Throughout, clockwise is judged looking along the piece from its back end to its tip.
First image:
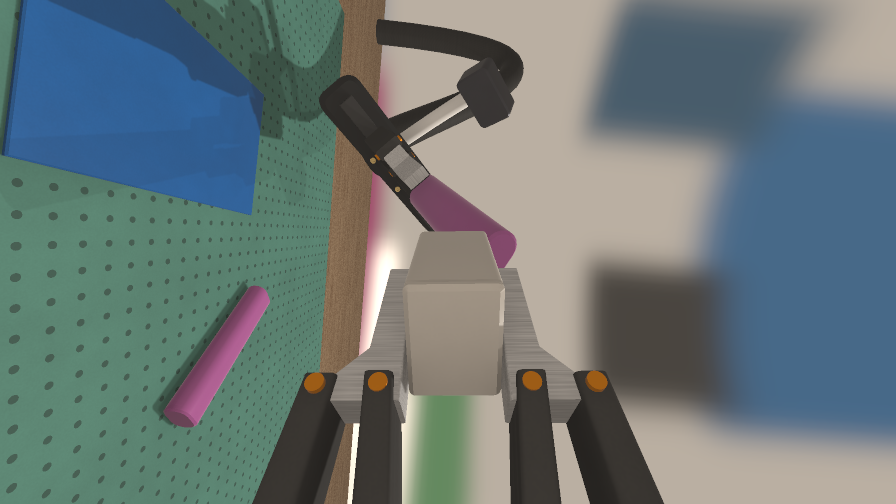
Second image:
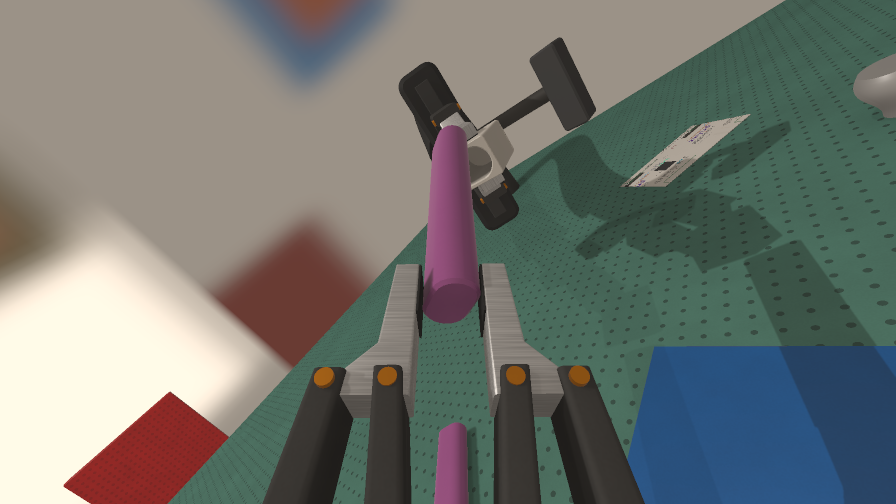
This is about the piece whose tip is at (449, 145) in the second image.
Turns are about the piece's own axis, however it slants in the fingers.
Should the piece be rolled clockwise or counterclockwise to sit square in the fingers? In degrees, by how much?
counterclockwise, 20.4°

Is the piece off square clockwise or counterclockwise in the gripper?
clockwise
